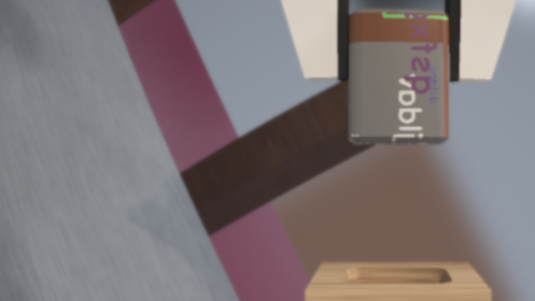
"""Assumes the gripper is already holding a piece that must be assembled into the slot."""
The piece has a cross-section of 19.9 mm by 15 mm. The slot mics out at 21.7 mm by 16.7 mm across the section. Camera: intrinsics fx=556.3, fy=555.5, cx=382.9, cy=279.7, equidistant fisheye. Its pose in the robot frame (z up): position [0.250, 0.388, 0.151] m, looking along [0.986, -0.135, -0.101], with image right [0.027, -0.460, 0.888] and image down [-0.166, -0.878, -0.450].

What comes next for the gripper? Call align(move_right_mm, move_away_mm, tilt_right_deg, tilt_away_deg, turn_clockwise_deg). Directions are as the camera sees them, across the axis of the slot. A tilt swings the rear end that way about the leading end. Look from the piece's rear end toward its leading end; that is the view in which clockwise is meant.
align(-0.1, -3.5, 0, 0, 2)
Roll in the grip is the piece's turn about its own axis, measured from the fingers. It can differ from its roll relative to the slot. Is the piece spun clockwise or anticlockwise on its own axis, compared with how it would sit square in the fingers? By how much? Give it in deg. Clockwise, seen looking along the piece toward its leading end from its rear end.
0 deg
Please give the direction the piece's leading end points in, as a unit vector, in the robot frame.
[0.04, -0.89, -0.46]
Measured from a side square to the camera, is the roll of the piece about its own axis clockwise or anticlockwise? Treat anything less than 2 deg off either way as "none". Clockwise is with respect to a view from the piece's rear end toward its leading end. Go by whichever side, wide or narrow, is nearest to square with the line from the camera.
Anticlockwise
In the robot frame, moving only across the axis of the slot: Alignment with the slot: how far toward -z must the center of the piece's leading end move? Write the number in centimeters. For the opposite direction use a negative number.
0.0
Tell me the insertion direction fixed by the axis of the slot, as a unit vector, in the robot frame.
[0.04, -0.89, -0.46]
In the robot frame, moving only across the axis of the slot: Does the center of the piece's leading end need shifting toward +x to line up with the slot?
No
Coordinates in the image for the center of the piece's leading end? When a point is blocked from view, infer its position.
[397, 143]
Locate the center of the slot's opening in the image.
[396, 274]
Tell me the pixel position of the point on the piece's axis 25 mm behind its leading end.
[397, 25]
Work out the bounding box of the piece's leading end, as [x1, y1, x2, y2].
[353, 141, 446, 144]
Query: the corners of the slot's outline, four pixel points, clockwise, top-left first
[346, 267], [444, 267], [454, 283], [341, 283]
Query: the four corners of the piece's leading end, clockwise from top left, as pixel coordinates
[353, 141], [446, 142], [437, 144], [354, 144]
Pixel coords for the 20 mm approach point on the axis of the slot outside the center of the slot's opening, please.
[397, 177]
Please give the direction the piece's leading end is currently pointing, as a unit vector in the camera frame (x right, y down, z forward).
[0.00, 0.98, 0.20]
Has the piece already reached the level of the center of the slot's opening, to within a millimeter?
No
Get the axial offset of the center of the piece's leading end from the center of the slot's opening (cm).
2.7 cm
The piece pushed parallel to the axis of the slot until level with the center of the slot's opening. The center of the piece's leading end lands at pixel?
[397, 271]
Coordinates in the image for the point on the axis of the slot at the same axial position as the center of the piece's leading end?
[397, 142]
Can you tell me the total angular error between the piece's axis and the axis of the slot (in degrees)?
0 deg
